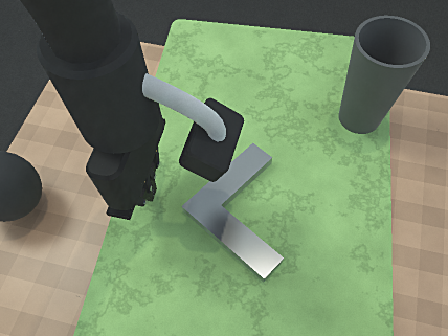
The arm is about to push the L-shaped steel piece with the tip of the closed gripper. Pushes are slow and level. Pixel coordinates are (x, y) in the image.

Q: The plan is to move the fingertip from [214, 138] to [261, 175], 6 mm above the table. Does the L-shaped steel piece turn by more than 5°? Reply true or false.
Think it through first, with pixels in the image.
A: In the image, it goes mostly right.
The center of mass is at [233, 208].
The push's line passes above the center of mass.
Pushing right, above the center of mass, turns it clockwise.
Answer: true
